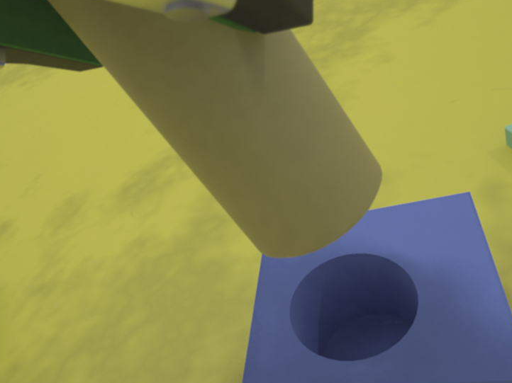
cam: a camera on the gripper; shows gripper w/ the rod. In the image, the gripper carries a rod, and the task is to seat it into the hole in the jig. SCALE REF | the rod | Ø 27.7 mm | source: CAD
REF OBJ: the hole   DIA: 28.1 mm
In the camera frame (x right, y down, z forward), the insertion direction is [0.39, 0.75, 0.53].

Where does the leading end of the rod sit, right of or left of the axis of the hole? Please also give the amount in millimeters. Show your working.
Tip at [318, 209], hole at [350, 302]
Gap along the axis ≈ 27.0 mm
Pushed straight in, it lands at [354, 296]
Its miss has a component of 6.0 px right
Scale that way ≈ 4.6 px/mm
Offset = 6.0 / 4.6 = 1.3 mm
Answer: right, 1.3 mm

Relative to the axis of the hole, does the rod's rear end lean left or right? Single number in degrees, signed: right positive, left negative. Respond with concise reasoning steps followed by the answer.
Tip at [318, 209]
30 mm back along its center line: [224, 82]
If it were straight, that would be at [262, 71]
The difference has a component of 40.4 px left
At about 6.18 px/mm, that's 40.4 / 6.18 = 6.5 mm
Its rear end leans asin(6.5 / 30) = 13° that way, so its tip points right
Answer: -13

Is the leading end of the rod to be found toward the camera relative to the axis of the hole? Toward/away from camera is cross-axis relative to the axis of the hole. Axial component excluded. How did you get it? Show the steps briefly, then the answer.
Tip at [318, 209], hole at [350, 302]
Gap along the axis ≈ 27.0 mm
Pushed straight in, it lands at [354, 296]
Its miss has a component of 3.4 px away from the camera
Scale that way ≈ 3.71 px/mm
Offset = 3.4 / 3.71 = 0.9 mm
Answer: no

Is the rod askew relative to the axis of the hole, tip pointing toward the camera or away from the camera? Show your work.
If it were straight, the rod would be seen about 50° from end-on
It's seen about 61° from end-on
Its rear end leans 61 - 50 = 11° away from the camera, so its tip points toward the camera
Answer: toward

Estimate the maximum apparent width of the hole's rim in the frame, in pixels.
130 px

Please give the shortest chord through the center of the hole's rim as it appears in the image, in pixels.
105 px

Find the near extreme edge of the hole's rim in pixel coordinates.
[372, 356]

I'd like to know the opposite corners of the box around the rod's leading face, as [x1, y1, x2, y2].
[265, 166, 377, 257]

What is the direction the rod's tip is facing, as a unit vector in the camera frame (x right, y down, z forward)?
[0.59, 0.73, 0.33]
